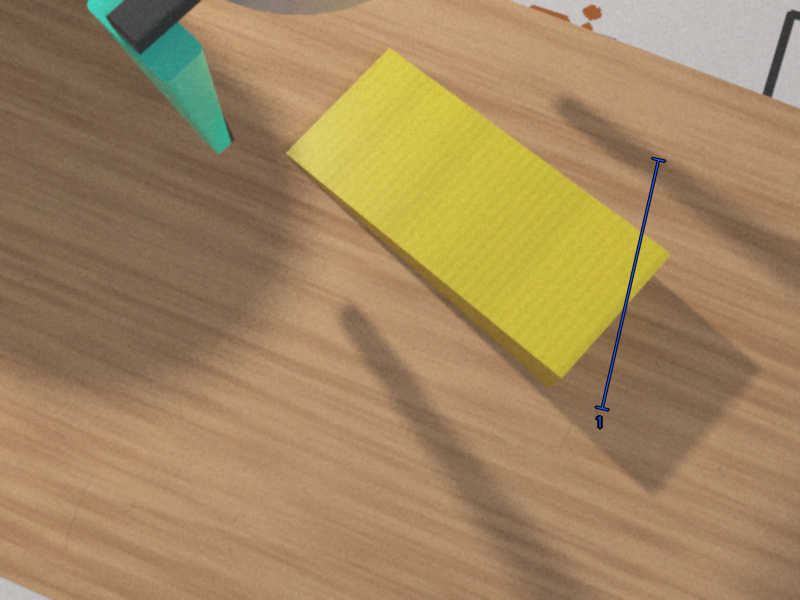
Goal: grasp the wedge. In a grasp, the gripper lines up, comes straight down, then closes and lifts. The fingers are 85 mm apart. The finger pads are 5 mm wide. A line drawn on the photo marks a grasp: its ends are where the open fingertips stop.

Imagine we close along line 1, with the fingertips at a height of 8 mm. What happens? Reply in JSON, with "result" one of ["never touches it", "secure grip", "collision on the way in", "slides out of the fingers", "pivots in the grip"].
{"result": "slides out of the fingers"}
